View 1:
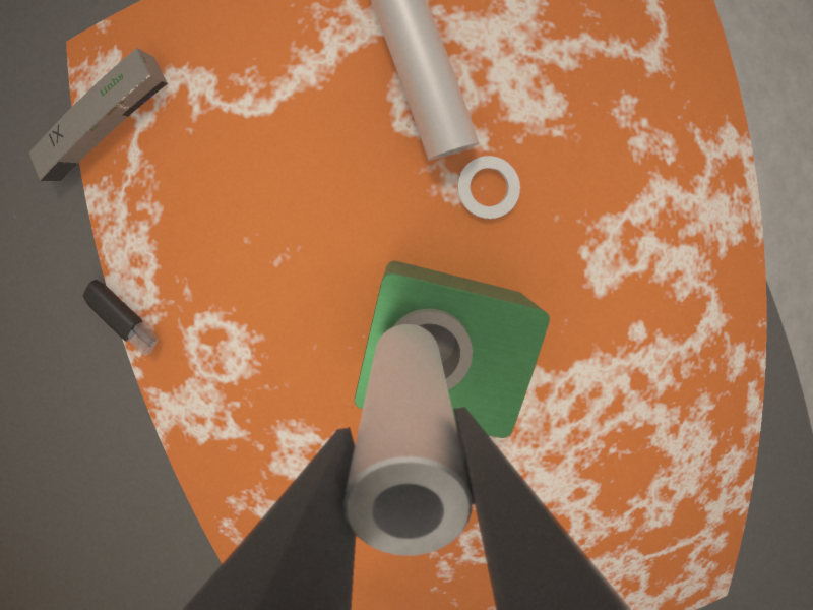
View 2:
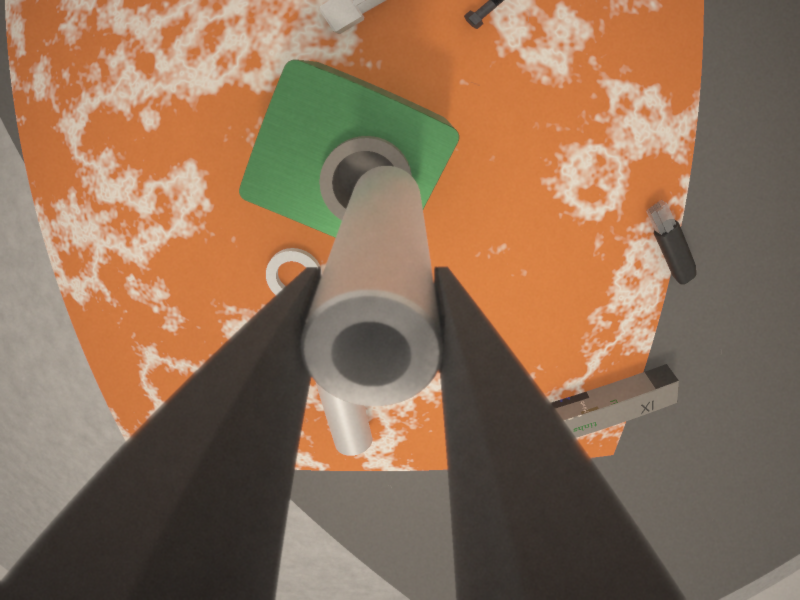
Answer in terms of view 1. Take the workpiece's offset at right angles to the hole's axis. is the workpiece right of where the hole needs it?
no
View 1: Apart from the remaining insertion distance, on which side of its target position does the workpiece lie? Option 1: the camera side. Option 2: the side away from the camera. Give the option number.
1
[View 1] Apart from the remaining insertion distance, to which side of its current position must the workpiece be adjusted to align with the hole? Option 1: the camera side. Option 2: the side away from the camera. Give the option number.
2
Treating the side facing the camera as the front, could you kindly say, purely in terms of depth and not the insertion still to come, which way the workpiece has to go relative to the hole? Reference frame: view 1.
Toward the back
